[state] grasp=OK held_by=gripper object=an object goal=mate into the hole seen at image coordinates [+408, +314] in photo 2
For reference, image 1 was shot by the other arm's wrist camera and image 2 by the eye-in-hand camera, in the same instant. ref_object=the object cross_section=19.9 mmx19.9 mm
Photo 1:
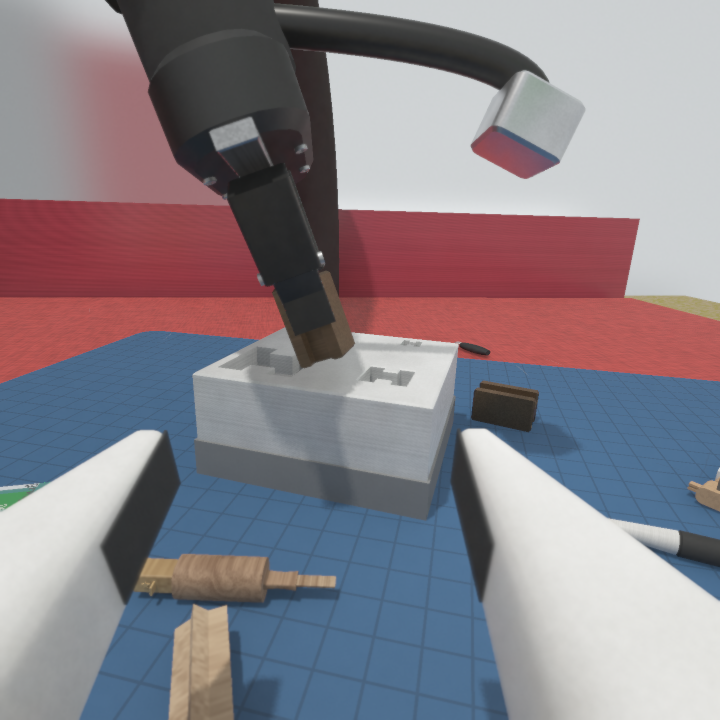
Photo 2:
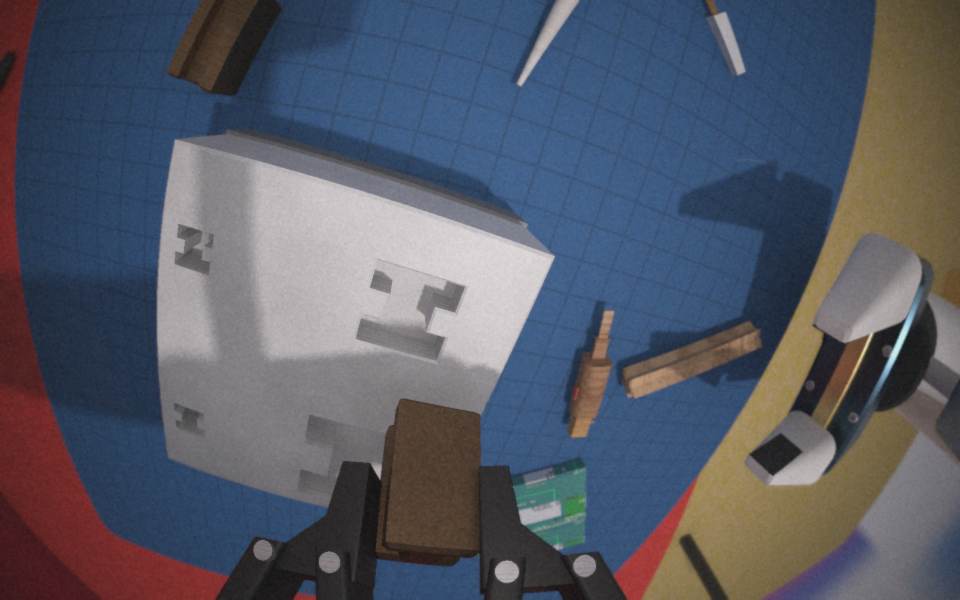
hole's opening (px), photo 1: [387, 375]
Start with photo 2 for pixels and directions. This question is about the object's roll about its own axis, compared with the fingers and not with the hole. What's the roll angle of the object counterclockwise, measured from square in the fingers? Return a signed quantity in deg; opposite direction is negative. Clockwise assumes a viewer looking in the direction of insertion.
-20.2
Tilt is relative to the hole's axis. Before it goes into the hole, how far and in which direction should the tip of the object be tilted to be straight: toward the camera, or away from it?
20.9° away from the camera
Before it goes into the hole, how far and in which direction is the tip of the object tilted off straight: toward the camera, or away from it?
20.9° toward the camera
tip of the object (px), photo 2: [430, 421]
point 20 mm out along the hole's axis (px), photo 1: [389, 332]
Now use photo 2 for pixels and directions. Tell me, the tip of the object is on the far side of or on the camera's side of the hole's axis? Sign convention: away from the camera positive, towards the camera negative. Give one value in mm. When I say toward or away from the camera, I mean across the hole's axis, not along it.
26.2
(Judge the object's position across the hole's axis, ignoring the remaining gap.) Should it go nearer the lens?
Yes
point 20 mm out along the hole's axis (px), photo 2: [407, 357]
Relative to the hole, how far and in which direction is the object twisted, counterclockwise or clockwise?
It's twisted 2.2° counterclockwise.
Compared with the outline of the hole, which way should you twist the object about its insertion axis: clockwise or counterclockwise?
Twist it clockwise.
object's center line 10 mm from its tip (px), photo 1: [321, 335]
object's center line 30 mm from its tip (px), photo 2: [424, 535]
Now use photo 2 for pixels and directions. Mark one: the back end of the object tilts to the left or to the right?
left
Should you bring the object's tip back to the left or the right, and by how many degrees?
The left, 6.3°
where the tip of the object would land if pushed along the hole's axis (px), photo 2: [428, 399]
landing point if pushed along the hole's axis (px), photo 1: [329, 377]
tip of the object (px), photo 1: [329, 357]
